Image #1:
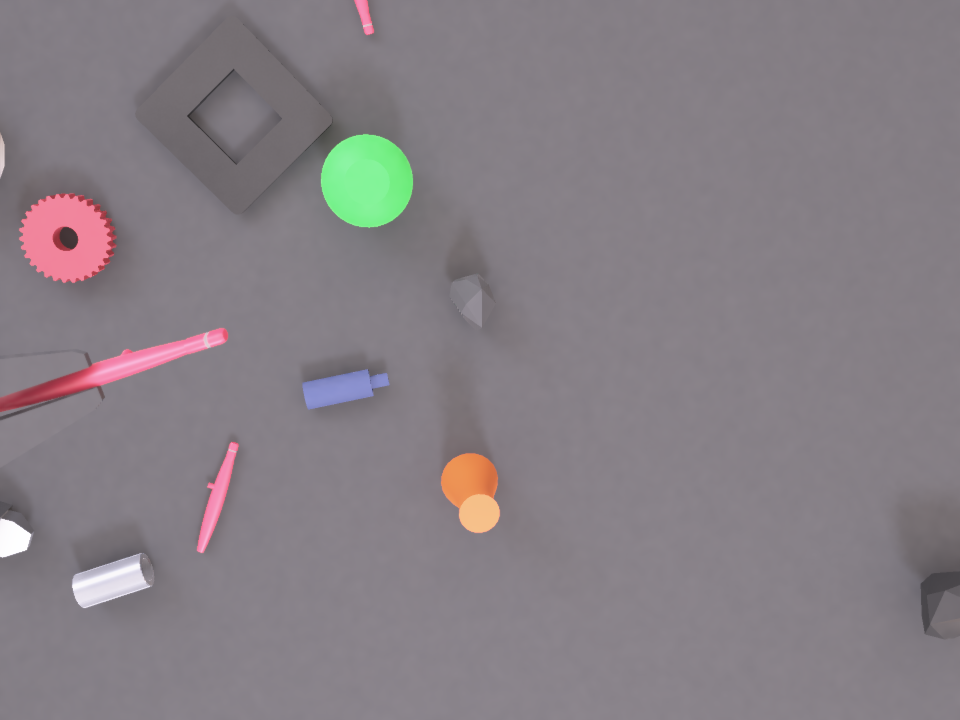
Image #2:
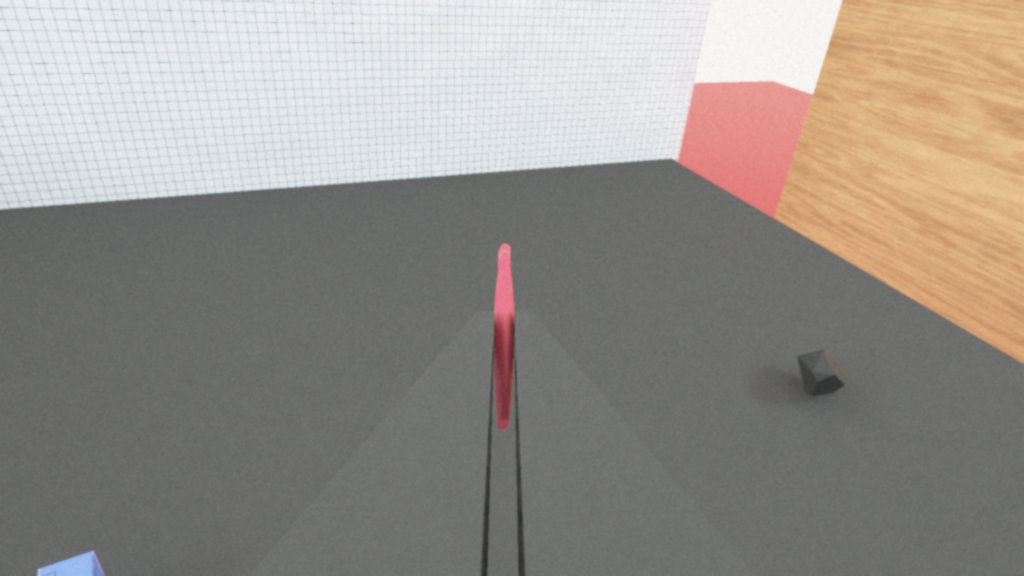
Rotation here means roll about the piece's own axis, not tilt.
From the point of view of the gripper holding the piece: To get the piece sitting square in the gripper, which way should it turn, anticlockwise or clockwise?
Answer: Anticlockwise
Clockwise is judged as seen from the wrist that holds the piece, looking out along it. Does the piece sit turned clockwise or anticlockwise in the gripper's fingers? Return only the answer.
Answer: Clockwise
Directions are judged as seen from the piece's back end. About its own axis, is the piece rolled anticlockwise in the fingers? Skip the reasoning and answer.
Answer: No
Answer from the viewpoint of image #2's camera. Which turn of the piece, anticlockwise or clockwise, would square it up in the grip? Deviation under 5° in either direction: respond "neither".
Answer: Anticlockwise
